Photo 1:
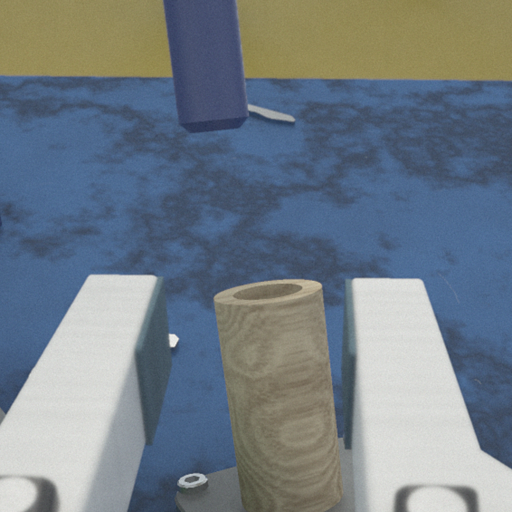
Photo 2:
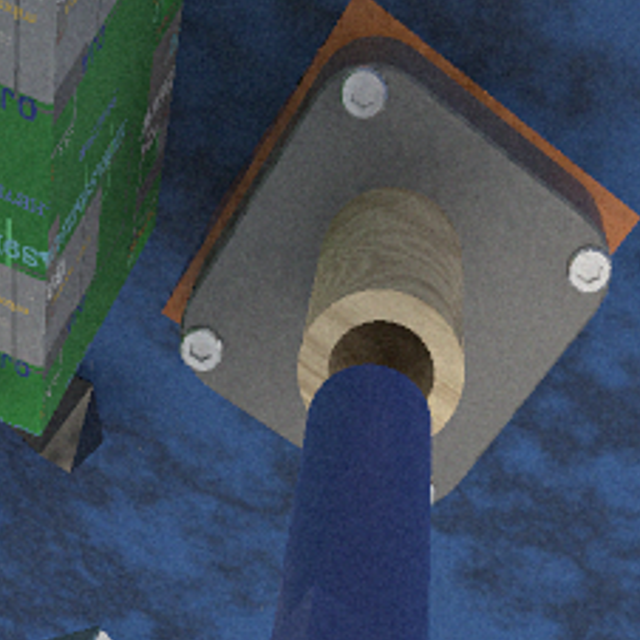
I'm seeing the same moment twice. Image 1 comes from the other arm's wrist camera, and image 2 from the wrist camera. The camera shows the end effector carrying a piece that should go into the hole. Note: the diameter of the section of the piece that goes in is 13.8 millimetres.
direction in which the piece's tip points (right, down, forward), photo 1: [0.10, 0.96, 0.25]
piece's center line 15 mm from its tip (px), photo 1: [205, 50]
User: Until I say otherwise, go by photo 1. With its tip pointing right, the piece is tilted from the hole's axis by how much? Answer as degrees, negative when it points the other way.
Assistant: -0.8
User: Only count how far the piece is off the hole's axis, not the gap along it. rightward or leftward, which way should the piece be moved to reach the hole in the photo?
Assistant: rightward
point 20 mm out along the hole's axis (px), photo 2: [374, 438]
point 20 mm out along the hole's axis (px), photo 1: [255, 191]
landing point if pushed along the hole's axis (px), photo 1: [236, 291]
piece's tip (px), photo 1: [215, 130]
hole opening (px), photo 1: [267, 291]
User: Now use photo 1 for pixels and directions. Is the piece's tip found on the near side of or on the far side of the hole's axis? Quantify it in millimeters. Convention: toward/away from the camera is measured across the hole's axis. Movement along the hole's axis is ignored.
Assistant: 4.4 mm to the far side
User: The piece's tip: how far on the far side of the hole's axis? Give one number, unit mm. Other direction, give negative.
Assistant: 4.4
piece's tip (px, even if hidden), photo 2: [370, 417]
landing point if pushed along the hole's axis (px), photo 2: [380, 314]
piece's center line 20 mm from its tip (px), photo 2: [362, 501]
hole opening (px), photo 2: [380, 374]
